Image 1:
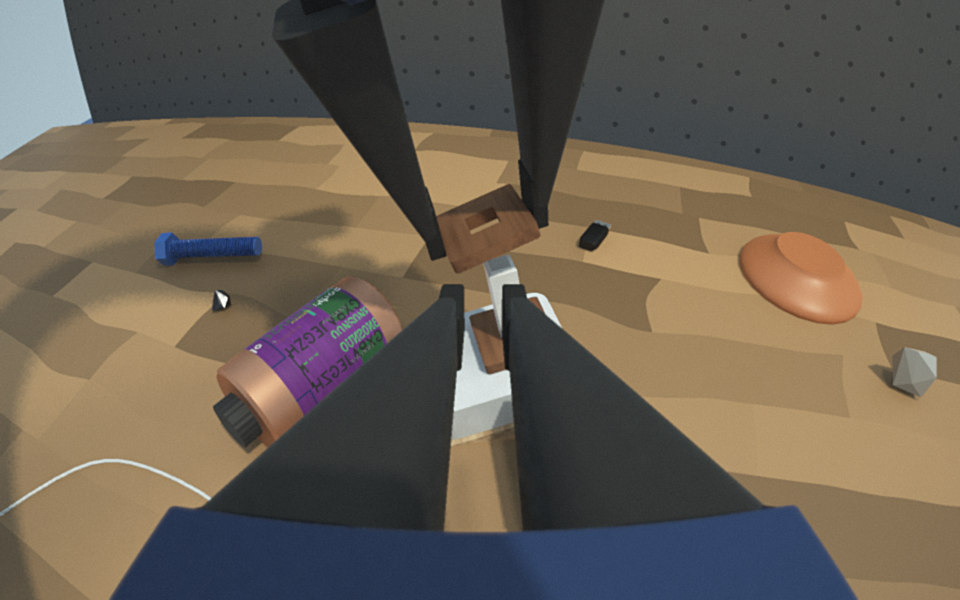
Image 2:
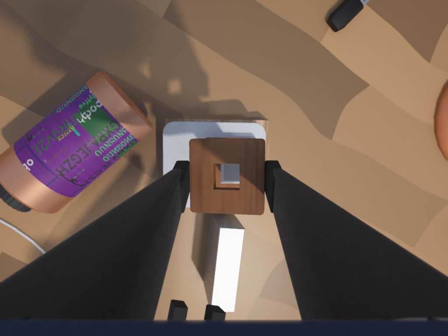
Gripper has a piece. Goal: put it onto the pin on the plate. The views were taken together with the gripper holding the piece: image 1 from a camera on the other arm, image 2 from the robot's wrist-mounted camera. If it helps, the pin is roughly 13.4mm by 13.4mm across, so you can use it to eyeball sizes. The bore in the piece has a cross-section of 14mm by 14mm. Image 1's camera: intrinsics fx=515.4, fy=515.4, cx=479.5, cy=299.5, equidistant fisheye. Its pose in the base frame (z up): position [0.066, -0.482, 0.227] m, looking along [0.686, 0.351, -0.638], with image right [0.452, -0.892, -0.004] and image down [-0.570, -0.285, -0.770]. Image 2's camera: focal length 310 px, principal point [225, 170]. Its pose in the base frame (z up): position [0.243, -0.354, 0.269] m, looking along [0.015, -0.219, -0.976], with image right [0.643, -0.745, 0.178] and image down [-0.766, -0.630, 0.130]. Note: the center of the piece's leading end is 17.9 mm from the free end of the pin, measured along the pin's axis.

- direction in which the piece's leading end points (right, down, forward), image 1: [0.33, 0.68, 0.65]
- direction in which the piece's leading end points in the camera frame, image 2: [0.16, -0.12, 0.98]
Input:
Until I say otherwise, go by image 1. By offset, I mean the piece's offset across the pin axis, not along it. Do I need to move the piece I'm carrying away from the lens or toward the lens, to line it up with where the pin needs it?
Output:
I need to move it toward the lens.
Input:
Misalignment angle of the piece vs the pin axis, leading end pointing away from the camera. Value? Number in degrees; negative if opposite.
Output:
1
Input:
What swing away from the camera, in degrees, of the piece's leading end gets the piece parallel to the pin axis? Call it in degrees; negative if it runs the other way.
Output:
-1
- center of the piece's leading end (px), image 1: [487, 232]
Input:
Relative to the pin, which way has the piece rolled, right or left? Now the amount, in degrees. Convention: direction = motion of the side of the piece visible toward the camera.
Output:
right, 1 degree
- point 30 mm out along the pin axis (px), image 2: [232, 181]
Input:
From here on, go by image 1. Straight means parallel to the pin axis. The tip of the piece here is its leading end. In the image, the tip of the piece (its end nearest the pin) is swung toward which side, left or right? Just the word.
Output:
right
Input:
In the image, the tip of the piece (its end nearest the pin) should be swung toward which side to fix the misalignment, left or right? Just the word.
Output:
left
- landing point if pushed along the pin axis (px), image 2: [228, 170]
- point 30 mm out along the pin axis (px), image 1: [488, 210]
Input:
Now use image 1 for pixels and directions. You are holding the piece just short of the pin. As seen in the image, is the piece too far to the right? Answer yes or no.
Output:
No
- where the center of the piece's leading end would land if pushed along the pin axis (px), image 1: [493, 262]
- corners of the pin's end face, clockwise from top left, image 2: [224, 165], [239, 165], [239, 180], [223, 180]
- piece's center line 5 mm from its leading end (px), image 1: [483, 223]
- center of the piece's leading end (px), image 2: [228, 175]
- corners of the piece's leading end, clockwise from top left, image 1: [439, 228], [514, 194], [542, 237], [456, 275]
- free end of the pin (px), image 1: [499, 263]
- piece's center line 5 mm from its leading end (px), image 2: [226, 176]
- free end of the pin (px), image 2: [231, 173]
